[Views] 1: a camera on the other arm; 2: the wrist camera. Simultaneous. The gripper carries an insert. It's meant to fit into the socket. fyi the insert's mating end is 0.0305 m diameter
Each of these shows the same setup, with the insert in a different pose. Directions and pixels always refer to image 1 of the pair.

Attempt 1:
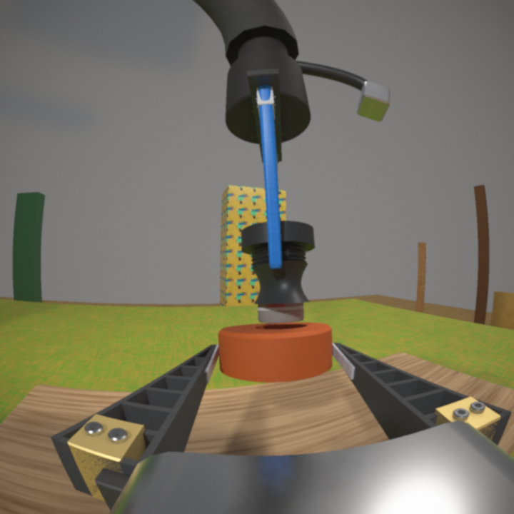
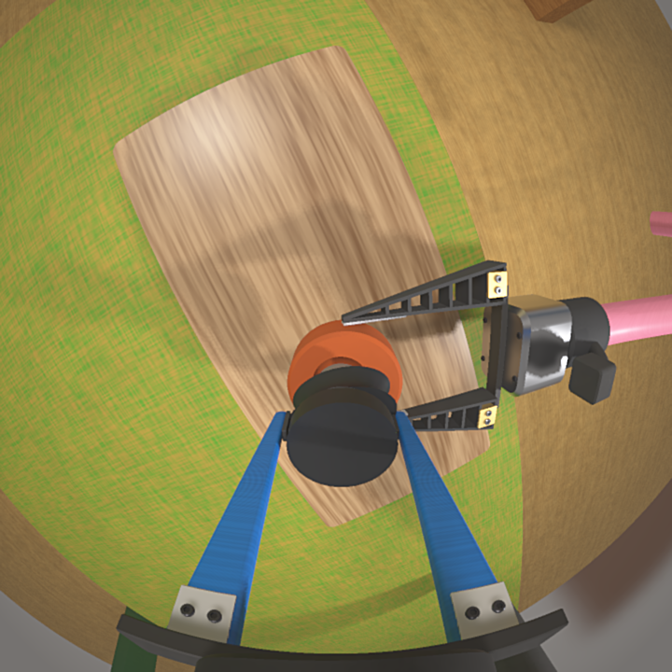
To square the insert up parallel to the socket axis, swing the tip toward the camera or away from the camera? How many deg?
0°
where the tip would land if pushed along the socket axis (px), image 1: x=281, y=326

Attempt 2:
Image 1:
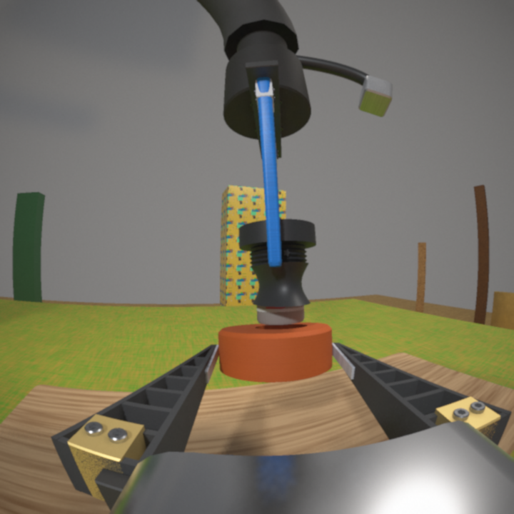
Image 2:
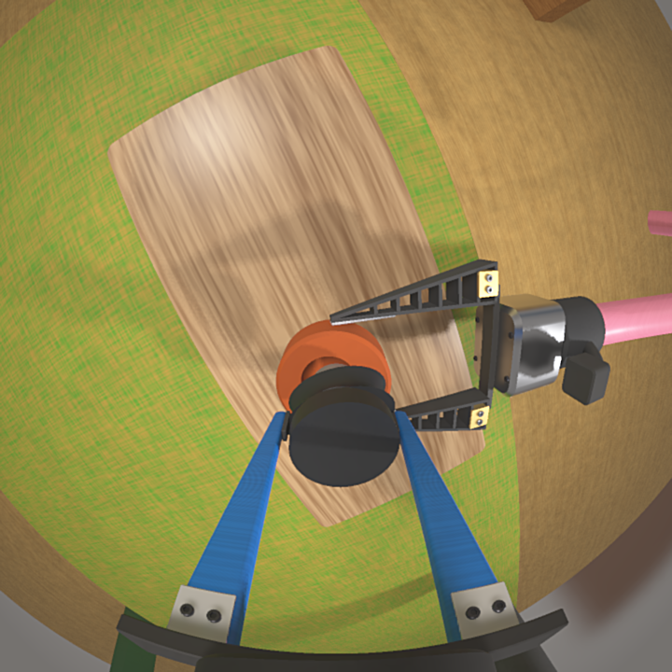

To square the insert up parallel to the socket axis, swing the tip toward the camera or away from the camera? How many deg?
4° toward
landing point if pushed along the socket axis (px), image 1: x=281, y=327
